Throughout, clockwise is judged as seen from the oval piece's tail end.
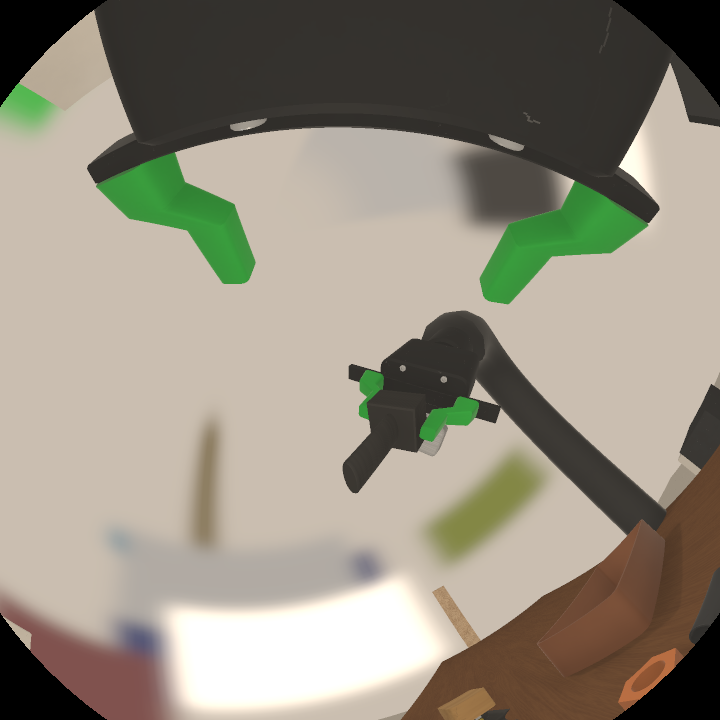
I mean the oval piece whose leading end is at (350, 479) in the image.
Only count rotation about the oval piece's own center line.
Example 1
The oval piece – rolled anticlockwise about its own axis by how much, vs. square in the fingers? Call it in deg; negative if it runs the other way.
-12
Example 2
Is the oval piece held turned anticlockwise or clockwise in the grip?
Clockwise
